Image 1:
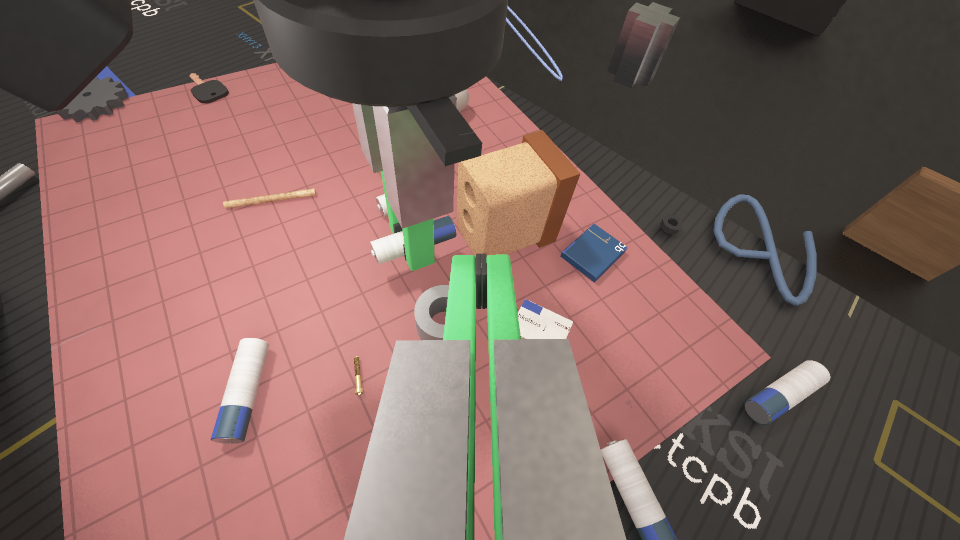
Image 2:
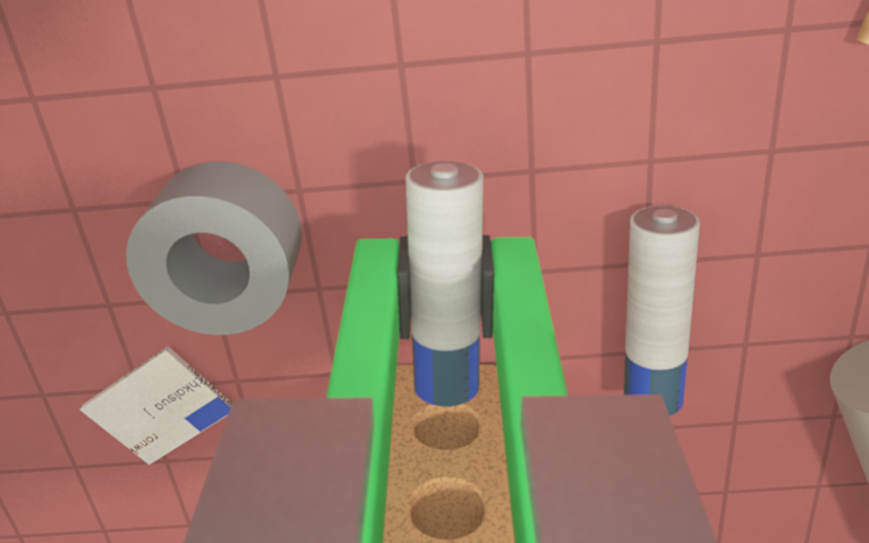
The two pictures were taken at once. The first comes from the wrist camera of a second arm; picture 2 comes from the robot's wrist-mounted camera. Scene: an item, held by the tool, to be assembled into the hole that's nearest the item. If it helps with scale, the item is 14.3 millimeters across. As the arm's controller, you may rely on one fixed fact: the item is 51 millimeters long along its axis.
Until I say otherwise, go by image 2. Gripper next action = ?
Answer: It's lined up and straight, so guide it straight in.
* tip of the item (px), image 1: [451, 226]
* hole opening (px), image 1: [467, 221]
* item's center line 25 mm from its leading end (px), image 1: [414, 239]
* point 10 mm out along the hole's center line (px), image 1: [453, 226]
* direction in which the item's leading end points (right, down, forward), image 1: [0.89, -0.35, 0.29]
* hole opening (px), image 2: [446, 424]
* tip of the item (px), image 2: [446, 386]
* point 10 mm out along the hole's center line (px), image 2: [446, 390]
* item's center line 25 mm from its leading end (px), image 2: [445, 289]
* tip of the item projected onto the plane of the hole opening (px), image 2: [447, 424]
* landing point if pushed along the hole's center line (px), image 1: [467, 221]
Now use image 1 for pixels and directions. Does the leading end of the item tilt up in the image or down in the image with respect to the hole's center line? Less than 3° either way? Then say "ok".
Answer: ok
